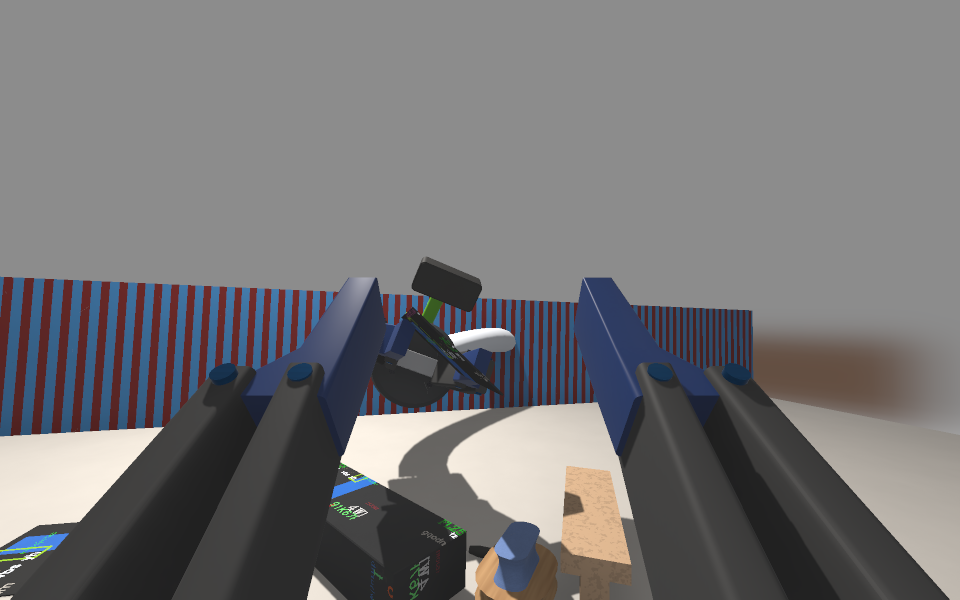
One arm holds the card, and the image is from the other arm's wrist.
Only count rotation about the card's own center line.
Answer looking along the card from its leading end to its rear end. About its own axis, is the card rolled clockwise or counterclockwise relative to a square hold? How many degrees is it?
Clockwise, 23 degrees
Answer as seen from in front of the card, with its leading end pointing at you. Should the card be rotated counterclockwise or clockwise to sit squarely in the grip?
Counterclockwise
